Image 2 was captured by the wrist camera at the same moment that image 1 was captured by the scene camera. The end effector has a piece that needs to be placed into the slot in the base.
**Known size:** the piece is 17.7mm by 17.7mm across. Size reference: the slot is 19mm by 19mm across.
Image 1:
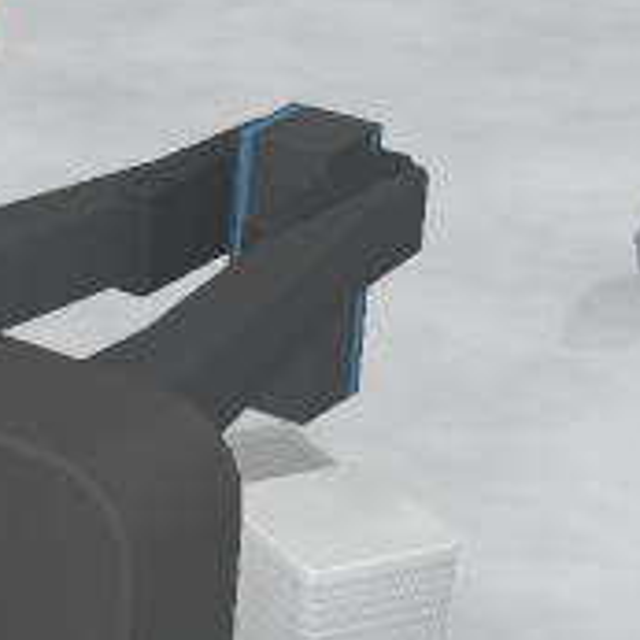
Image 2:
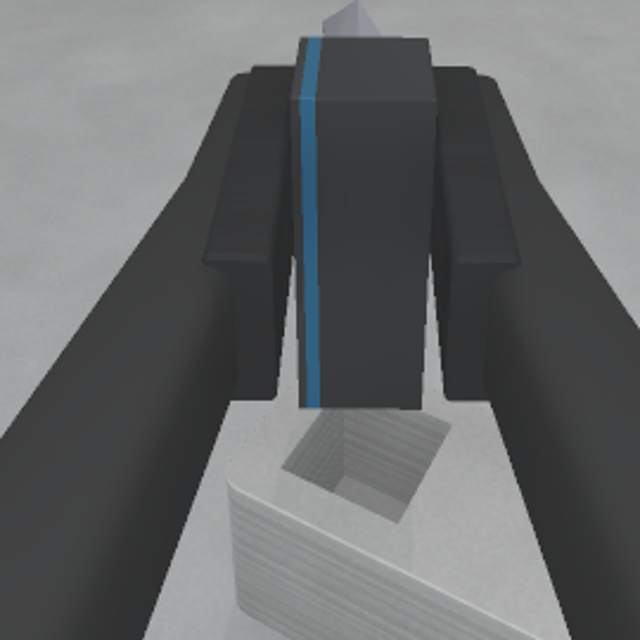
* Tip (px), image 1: (288, 396)
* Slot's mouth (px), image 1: (264, 451)
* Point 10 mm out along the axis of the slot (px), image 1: (268, 401)
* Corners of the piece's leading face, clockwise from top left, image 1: (218, 399), (273, 366), (358, 393), (303, 427)
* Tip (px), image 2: (360, 364)
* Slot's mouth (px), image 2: (368, 445)
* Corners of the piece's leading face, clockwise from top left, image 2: (306, 323), (415, 324), (421, 411), (299, 410)
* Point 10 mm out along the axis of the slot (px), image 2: (369, 396)
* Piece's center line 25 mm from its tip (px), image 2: (362, 232)
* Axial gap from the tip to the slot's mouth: 0.0075 m
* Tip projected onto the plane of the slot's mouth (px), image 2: (360, 400)
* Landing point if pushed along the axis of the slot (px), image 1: (285, 433)
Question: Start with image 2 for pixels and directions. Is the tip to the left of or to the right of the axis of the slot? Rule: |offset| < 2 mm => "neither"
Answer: neither
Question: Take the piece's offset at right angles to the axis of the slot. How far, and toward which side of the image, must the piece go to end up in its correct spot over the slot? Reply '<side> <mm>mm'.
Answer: right 1.4mm
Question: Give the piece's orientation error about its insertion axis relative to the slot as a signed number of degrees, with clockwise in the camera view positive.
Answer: -27.7°
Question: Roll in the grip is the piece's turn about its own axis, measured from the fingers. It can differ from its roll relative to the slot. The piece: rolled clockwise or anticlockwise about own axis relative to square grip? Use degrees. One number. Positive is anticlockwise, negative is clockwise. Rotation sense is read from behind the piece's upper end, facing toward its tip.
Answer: 0.0
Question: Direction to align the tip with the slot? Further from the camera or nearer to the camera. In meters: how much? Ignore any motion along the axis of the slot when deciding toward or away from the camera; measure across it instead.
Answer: 0.0085 m nearer
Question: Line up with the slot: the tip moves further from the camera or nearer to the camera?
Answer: Nearer
